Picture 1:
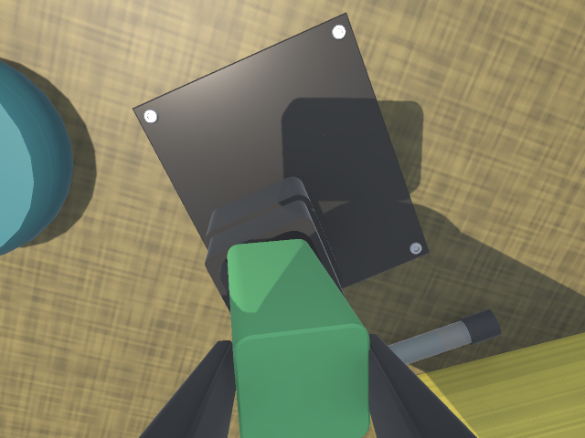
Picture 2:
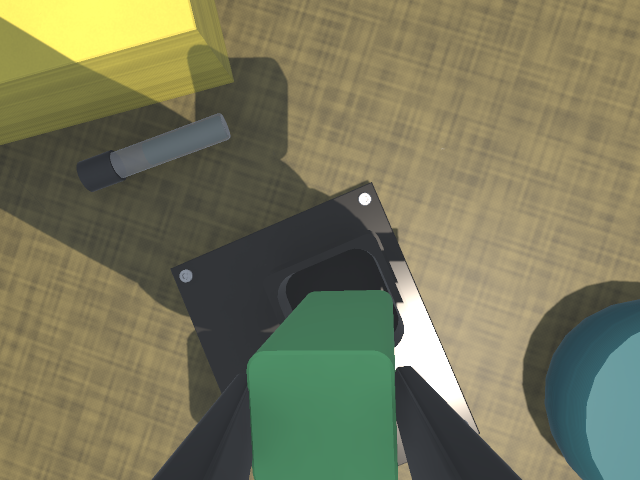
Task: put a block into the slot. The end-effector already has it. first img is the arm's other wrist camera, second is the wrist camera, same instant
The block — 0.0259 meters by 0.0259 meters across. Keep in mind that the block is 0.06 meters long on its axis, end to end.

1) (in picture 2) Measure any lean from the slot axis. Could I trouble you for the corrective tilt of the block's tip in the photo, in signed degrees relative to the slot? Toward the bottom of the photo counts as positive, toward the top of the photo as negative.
+5°
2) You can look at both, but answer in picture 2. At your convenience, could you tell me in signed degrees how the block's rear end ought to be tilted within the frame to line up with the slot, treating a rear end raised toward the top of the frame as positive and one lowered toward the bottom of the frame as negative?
+5°
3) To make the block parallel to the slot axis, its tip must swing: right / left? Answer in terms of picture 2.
Left
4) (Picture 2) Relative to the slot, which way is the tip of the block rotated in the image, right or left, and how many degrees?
Right, 4 degrees
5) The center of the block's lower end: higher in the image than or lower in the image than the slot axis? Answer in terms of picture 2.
Lower
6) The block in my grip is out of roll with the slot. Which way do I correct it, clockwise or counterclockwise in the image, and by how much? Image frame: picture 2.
Counterclockwise, by 21°.
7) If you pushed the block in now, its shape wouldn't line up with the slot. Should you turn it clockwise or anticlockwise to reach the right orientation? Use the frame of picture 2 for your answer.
Turn it anticlockwise.
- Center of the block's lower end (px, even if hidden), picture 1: (270, 280)
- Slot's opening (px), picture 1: (278, 285)
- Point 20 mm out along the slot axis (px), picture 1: (281, 316)
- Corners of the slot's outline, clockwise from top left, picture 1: (211, 263), (304, 223), (341, 306), (253, 342)
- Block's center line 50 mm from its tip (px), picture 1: (296, 364)
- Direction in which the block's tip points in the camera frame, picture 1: [-0.16, -0.23, 0.96]
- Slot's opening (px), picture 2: (340, 311)
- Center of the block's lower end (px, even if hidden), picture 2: (349, 334)
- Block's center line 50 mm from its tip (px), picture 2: (328, 401)
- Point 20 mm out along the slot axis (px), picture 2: (338, 321)
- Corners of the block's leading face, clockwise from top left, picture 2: (305, 293), (390, 291), (393, 375), (309, 375)
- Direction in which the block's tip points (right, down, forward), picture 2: [0.14, -0.08, 0.99]
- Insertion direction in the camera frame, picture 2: [0.06, 0.01, 1.00]
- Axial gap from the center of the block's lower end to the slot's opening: 0.0070 m
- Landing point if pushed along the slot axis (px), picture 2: (349, 330)
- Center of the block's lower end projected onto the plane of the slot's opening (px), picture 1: (269, 270)
